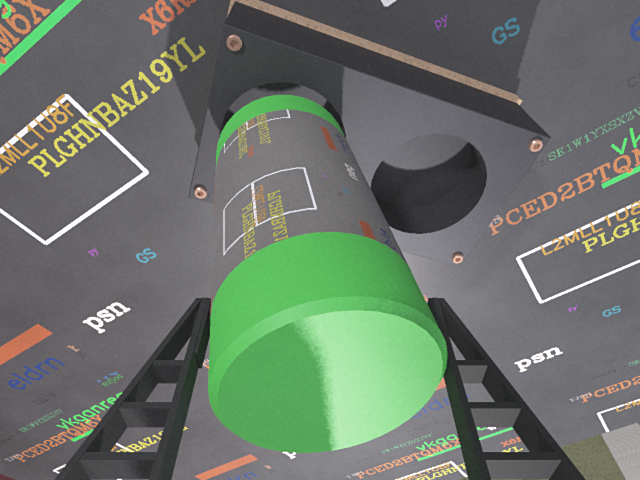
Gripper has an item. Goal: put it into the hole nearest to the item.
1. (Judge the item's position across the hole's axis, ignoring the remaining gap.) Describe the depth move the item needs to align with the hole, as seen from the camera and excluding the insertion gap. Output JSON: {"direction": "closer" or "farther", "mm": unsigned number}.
{"direction": "farther", "mm": 0.9}

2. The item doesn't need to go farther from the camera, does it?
Yes, it does.

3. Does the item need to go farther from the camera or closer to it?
Farther from the camera, by 0.9 mm.

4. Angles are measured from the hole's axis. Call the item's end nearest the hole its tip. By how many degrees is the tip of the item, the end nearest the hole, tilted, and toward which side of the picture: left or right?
7° to the left

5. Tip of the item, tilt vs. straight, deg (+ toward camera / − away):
-2°

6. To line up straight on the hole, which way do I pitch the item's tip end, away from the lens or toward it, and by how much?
Toward the lens, 2°
